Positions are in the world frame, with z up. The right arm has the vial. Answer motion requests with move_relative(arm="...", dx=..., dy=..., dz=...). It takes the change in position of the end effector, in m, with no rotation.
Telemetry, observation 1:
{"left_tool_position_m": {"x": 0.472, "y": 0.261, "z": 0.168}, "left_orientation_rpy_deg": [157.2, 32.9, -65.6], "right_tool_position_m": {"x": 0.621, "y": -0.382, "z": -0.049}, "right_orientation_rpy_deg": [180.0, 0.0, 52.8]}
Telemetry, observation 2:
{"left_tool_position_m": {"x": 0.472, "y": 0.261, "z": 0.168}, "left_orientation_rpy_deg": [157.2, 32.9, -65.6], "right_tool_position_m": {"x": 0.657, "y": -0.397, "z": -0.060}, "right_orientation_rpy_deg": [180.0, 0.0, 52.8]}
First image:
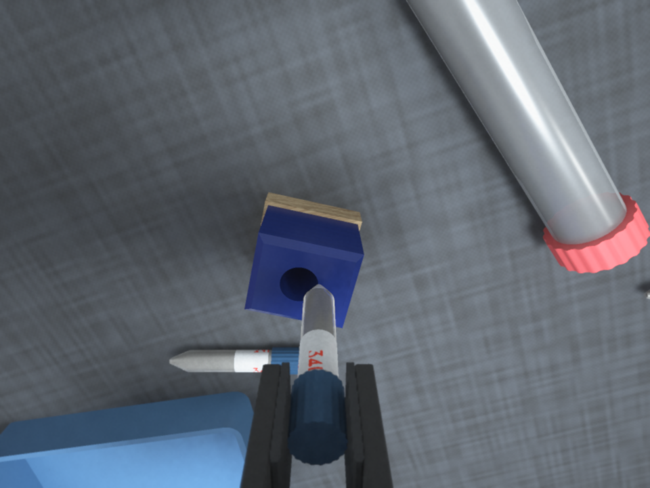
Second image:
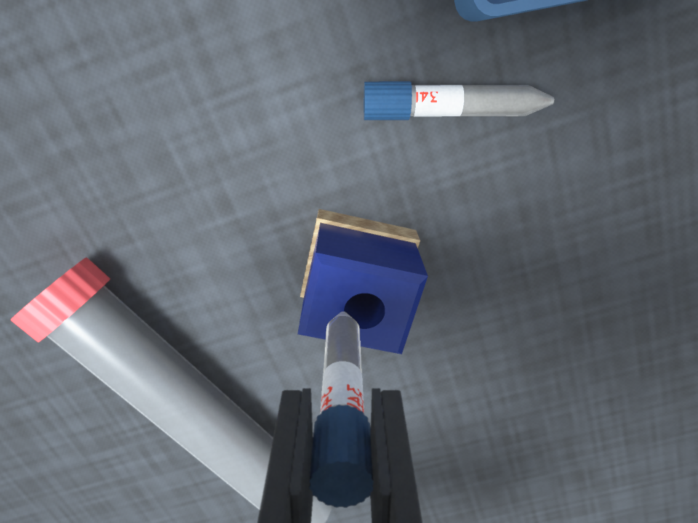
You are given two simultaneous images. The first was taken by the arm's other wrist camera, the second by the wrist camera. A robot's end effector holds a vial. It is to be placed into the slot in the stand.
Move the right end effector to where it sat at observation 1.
move_relative(arm="right", dx=-0.036, dy=0.015, dz=0.011)
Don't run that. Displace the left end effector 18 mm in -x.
move_relative(arm="left", dx=-0.018, dy=0.000, dz=0.000)
